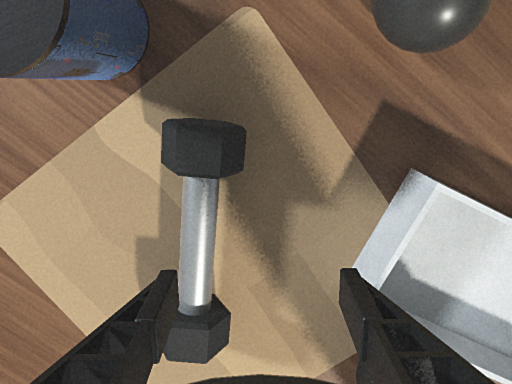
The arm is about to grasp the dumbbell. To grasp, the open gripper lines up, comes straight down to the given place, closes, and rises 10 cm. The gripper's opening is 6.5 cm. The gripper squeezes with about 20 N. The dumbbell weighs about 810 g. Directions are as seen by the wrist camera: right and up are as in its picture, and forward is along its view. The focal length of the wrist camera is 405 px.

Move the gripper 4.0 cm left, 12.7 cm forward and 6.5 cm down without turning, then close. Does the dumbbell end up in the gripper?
No
